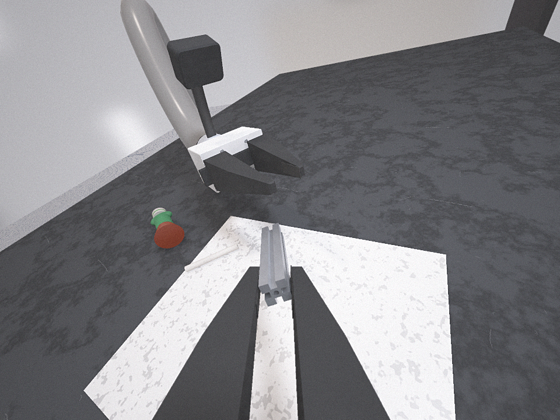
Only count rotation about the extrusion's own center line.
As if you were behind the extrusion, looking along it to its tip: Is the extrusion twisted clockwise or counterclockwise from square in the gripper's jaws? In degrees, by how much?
counterclockwise, 18.9°
